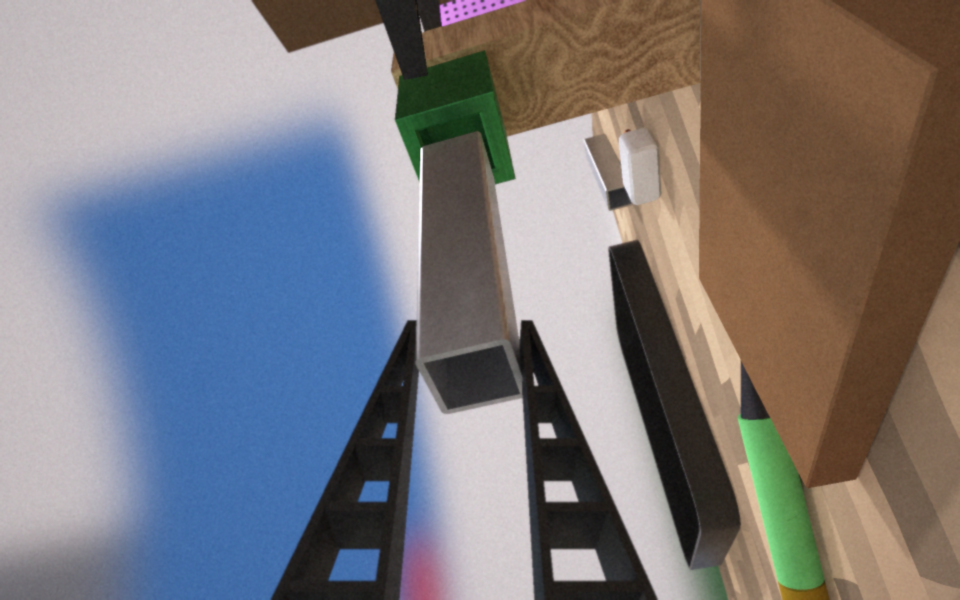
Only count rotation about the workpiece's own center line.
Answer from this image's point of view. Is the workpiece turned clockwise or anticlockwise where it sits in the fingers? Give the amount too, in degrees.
Anticlockwise, 15°
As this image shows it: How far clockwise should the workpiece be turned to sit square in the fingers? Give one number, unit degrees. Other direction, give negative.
15
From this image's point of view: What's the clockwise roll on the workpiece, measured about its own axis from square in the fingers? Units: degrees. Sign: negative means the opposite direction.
-15
